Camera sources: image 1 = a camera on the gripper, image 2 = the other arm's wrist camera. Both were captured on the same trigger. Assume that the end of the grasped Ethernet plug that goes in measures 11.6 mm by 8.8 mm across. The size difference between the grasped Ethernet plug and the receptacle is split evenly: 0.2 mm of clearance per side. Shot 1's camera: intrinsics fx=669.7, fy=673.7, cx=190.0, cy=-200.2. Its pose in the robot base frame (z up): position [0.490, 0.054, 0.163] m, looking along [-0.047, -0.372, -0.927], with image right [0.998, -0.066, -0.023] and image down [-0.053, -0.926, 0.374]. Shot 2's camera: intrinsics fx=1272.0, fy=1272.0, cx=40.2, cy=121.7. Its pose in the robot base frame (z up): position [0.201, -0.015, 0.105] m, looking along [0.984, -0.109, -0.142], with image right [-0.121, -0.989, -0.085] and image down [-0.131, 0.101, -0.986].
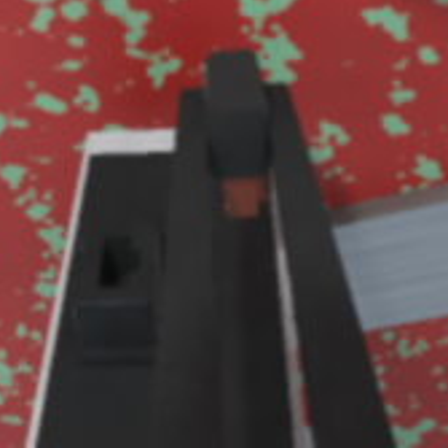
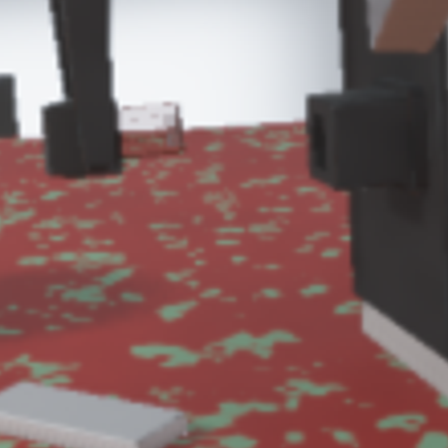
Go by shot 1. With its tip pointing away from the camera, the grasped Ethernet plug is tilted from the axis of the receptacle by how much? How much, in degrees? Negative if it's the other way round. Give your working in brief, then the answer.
If it were straight, the grasped Ethernet plug would be seen about 38° from end-on
It's seen about 38° from end-on
Its back end leans 38 - 38 = 0°
Answer: 0

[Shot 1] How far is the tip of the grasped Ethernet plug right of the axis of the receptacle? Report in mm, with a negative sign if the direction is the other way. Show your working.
Tip at (240, 192), receptacle at (115, 260)
Gap along the axis ≈ 23.3 mm
Pushed straight in, it lands at (243, 264)
Its miss has a component of 127.3 px right
Scale that way ≈ 4.31 px/mm
Offset = 127.3 / 4.31 = 29.5 mm
Answer: 29.5

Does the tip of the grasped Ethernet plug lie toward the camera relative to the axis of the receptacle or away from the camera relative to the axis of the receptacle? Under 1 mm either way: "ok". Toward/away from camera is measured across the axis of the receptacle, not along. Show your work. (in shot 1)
Shot 1: tip at (240, 192), receptacle at (115, 260)
Shot 2: tip at (180, 127), receptacle at (319, 141)
Let g be the gap along the axis, d the offset away from shot 1's camera, and s the offset to the right in shot 1
s ≈ 29.6 mm
In shot 1 it looks 5.3 mm out along the axis: 0.57 g + 0.81 d - 0.11 s = 5.3
In shot 2 it looks 31.4 mm out along the axis: 0.95 g + 0.01 d + 0.32 s = 31.4
Solving: g = 23.1 mm, d = -5.7 mm
Answer: Toward
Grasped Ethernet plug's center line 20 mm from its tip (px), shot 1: (236, 123)
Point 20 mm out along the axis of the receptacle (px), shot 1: (106, 200)
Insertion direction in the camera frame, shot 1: [0.07, 0.93, 0.37]
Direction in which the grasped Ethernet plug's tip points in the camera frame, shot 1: [0.07, 0.93, 0.37]
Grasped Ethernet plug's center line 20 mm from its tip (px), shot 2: (95, 135)
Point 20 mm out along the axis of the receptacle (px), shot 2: (228, 151)
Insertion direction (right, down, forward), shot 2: [0.99, -0.10, 0.11]
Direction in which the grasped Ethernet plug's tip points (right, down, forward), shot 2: [0.99, -0.10, 0.11]
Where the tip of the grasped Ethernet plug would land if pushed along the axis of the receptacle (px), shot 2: (276, 117)
